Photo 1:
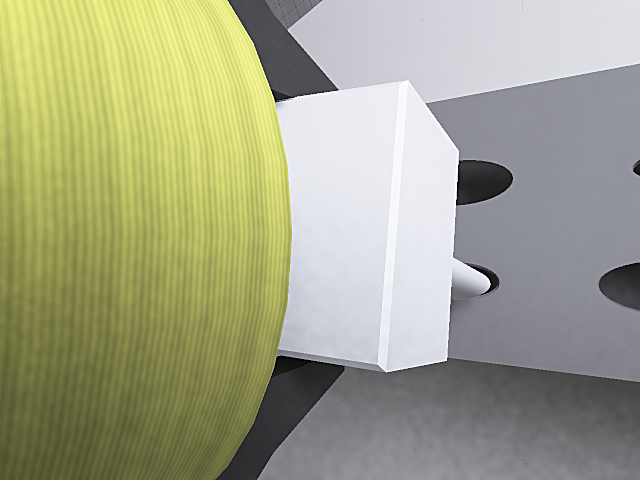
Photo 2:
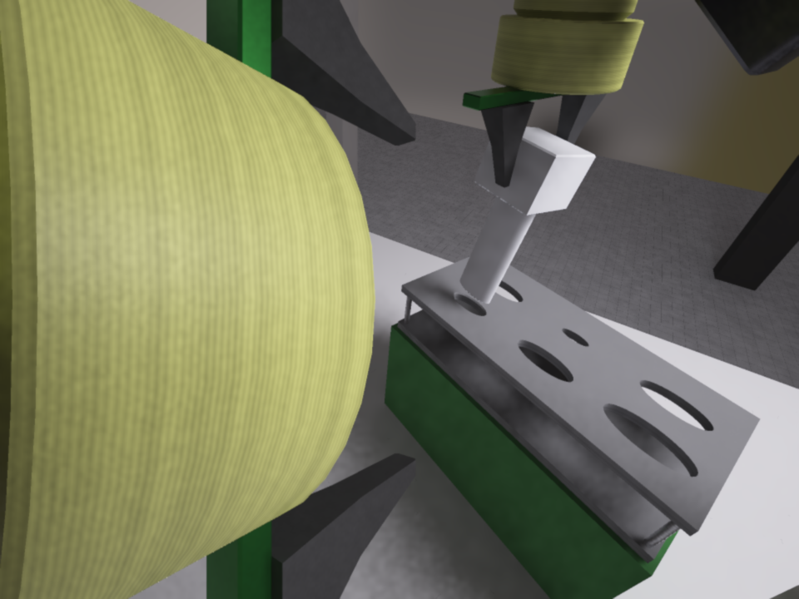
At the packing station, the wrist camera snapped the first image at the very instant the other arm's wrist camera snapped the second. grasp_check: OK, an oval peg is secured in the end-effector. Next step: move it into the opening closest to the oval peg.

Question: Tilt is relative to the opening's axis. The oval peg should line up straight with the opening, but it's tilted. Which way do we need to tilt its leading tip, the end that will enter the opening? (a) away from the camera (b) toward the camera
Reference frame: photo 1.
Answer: b
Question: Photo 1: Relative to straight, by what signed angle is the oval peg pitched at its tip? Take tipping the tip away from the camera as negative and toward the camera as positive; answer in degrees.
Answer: -7°
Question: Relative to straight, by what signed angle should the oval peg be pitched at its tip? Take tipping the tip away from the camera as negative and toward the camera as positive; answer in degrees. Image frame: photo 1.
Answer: +7°
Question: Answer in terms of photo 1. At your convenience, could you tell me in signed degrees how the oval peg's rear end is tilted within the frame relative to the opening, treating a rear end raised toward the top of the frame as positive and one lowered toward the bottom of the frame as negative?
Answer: +7°
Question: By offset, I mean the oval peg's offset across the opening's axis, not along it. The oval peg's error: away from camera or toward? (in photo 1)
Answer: Toward the camera.
